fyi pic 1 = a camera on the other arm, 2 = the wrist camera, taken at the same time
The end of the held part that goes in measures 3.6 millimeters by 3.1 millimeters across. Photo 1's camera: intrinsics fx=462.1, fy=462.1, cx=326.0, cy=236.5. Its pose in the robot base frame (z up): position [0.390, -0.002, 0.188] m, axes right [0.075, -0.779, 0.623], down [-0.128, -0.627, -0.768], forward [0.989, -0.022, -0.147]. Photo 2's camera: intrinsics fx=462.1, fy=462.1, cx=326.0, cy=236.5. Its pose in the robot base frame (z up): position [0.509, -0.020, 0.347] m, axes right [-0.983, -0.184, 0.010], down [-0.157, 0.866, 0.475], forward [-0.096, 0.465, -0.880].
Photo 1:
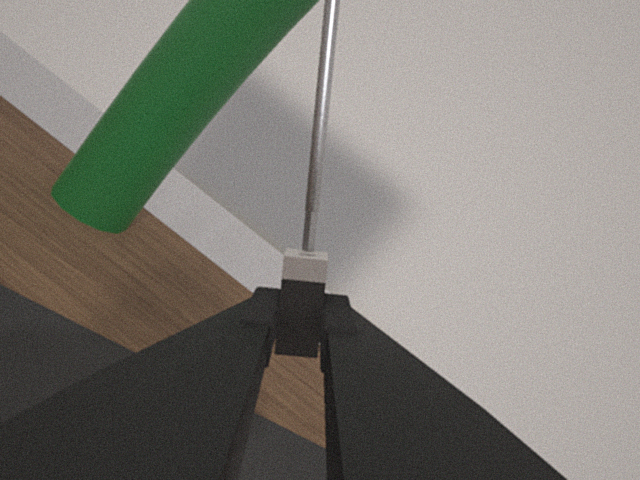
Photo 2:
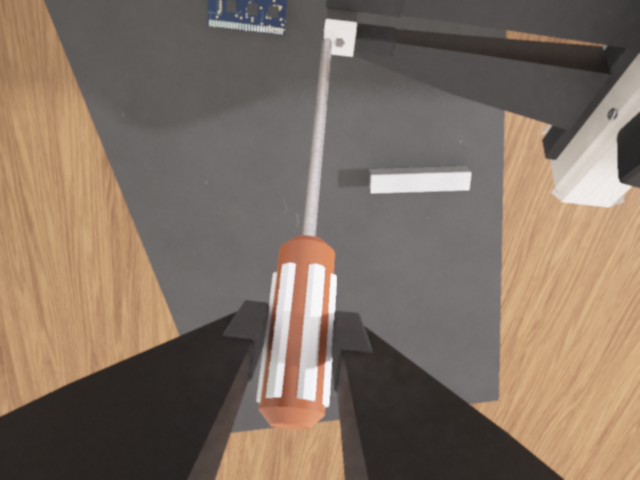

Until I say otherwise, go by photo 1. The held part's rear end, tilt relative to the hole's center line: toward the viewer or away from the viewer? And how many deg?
toward, 1.4°
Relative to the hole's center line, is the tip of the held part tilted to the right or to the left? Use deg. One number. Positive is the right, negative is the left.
0.4
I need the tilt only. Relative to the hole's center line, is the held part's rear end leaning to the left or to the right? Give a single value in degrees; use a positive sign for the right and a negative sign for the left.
-0.4
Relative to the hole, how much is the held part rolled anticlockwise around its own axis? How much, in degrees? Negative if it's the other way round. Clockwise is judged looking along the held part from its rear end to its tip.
-1.6
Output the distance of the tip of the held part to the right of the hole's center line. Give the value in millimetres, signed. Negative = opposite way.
0.3
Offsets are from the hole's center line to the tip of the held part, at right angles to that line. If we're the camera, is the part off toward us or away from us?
away from us
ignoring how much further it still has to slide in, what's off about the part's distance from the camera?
it's too far
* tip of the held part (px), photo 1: (308, 250)
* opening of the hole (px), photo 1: (306, 254)
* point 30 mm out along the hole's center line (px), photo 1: (319, 128)
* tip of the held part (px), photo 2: (327, 41)
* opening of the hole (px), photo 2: (339, 42)
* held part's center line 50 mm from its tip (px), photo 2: (317, 148)
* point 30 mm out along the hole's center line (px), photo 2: (332, 102)
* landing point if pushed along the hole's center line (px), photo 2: (327, 40)
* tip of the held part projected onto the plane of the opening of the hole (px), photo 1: (307, 251)
